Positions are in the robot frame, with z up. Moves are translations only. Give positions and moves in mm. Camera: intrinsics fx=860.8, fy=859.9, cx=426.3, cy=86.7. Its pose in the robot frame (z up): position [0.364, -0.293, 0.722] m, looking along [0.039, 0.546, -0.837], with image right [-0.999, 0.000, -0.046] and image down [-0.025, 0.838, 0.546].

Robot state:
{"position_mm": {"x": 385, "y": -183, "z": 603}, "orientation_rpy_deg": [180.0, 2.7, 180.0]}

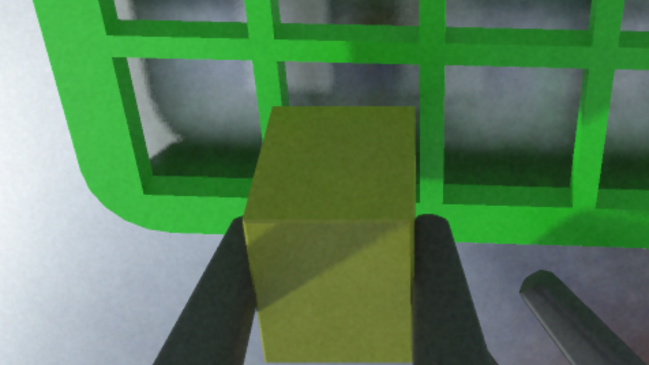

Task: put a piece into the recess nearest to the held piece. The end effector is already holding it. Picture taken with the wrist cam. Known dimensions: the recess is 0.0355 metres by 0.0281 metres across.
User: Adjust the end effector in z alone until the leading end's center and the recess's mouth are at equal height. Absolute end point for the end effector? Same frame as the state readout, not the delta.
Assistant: {"x": 385, "y": -183, "z": 595}
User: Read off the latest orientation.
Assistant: [180.0, 2.7, 180.0]
